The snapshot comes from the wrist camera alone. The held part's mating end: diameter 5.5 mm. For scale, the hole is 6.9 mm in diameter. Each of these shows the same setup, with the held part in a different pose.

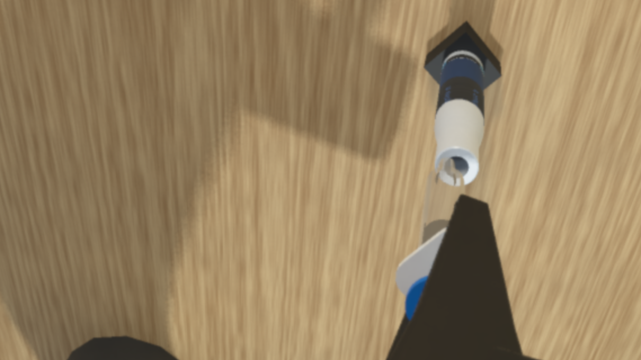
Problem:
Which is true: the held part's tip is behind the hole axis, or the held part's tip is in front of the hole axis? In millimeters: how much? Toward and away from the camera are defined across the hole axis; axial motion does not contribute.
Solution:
in front, 1.6 mm

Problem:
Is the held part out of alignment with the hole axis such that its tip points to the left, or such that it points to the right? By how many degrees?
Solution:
left, 1°
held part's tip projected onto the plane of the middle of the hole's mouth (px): (447, 161)

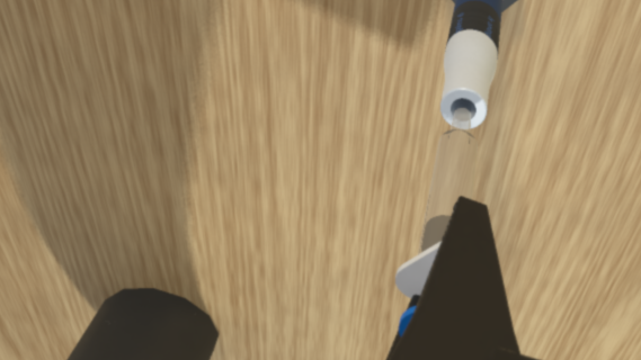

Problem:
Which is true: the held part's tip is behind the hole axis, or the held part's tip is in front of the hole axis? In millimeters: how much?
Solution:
0.0 mm

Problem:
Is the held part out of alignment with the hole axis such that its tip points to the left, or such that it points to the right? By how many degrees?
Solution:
0°
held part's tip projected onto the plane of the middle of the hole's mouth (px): (463, 109)

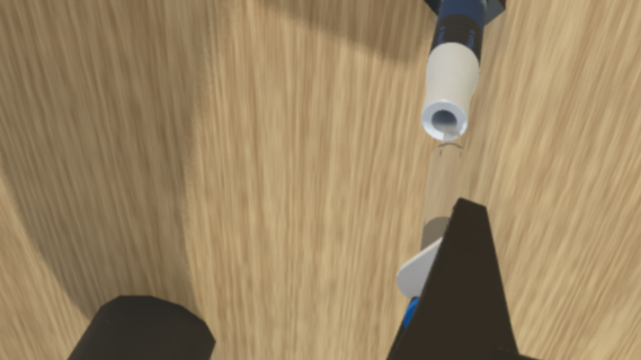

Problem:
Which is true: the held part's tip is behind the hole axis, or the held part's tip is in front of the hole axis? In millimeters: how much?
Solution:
behind, 2.2 mm

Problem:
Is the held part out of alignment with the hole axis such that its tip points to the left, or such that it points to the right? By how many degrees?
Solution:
left, 2°
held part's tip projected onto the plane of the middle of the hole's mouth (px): (452, 130)

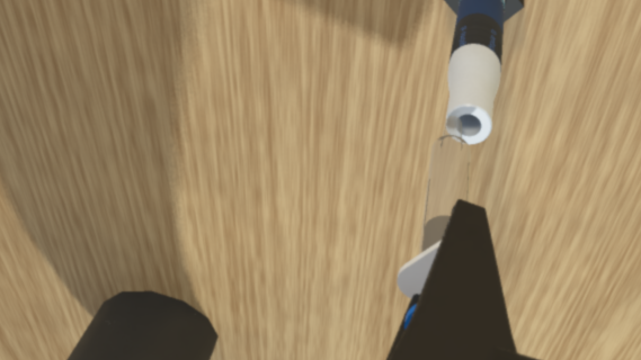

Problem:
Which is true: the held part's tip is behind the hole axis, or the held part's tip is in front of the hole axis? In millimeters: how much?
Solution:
in front, 0.3 mm

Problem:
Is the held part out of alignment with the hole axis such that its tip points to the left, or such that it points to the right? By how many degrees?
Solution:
left, 2°
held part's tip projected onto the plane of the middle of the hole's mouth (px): (453, 122)

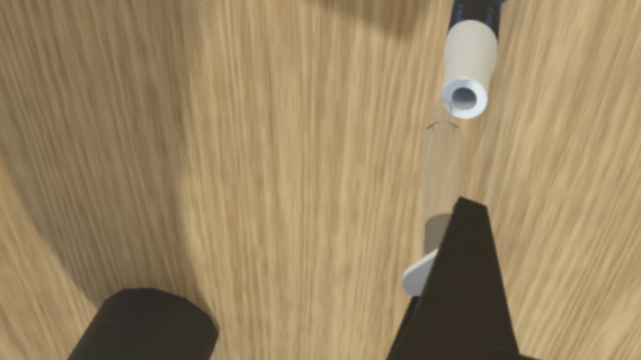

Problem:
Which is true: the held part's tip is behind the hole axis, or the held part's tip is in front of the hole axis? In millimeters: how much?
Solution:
in front, 0.8 mm

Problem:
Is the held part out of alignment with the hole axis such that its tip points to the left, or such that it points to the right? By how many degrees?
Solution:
left, 6°
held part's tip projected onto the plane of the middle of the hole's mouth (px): (444, 92)

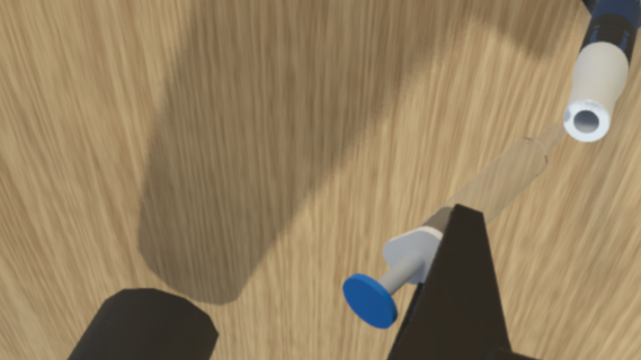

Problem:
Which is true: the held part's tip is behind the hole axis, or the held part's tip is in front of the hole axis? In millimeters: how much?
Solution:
behind, 2.1 mm

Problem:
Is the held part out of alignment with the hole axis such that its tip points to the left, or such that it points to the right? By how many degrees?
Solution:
right, 18°
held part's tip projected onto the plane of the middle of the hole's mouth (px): (561, 121)
